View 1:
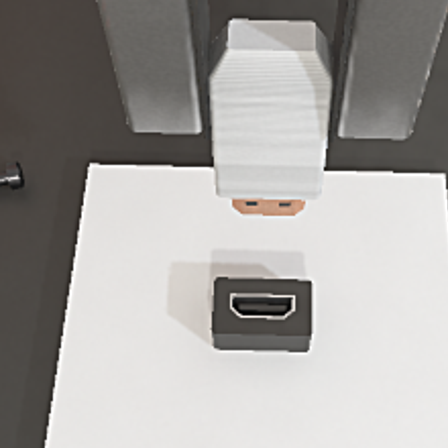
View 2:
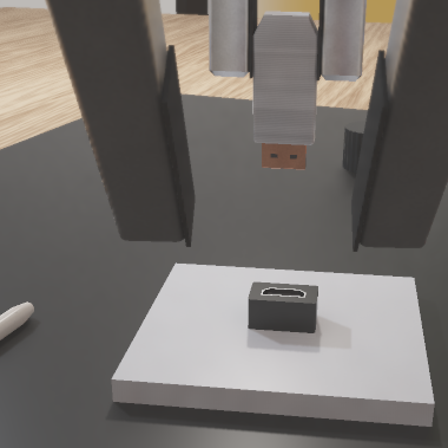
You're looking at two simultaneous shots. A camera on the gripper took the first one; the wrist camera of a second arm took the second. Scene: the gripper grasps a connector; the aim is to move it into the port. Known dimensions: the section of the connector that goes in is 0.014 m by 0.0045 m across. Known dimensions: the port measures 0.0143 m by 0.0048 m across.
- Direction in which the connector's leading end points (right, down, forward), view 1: [-0.01, 0.59, 0.81]
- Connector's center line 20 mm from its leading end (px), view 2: (285, 105)
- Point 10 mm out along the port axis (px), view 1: (262, 290)
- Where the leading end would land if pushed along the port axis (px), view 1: (266, 296)
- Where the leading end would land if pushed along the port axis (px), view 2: (280, 295)
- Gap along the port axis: 46.3 mm
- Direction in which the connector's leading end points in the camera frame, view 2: [-0.01, 0.89, 0.46]
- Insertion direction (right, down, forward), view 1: [-0.01, 0.53, 0.85]
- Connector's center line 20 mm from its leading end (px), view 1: (269, 145)
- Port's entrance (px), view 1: (262, 306)

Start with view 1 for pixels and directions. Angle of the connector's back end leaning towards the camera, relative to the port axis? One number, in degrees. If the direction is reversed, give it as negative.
-5

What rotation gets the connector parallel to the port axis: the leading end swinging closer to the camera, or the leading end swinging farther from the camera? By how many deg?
5° farther
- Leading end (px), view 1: (268, 206)
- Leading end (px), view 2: (284, 166)

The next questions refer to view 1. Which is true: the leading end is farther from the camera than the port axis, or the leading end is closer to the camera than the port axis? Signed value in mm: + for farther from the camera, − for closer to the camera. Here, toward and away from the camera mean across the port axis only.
2.5
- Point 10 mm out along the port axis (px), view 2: (284, 266)
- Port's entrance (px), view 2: (283, 292)

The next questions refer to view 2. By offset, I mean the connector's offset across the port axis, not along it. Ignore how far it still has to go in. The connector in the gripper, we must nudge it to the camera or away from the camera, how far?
Away from the camera, 2.5 mm.

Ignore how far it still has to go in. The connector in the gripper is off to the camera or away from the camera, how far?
To the camera, 2.5 mm.

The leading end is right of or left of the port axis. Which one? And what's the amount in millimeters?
1.0 mm left

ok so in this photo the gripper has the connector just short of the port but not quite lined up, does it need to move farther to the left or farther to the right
farther to the right
